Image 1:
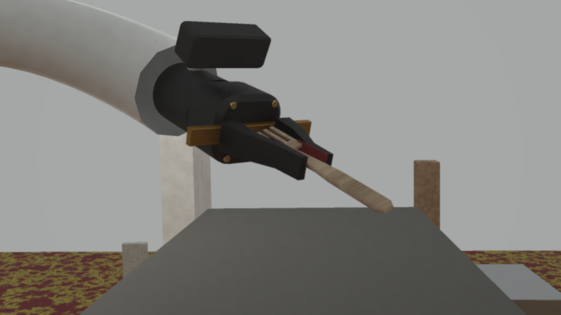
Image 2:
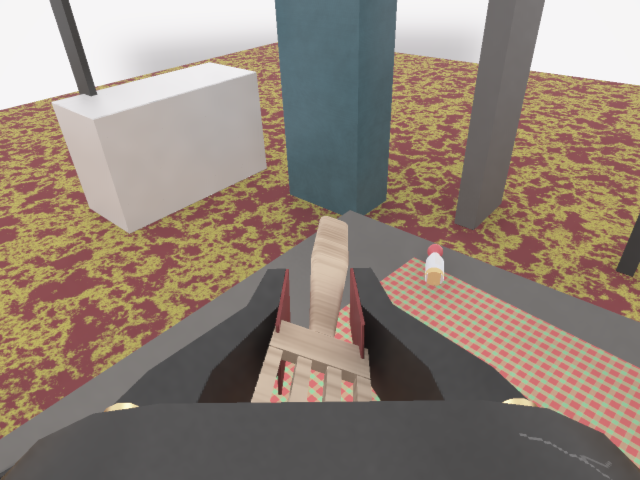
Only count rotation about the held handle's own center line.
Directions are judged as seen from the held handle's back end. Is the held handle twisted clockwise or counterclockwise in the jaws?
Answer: Clockwise
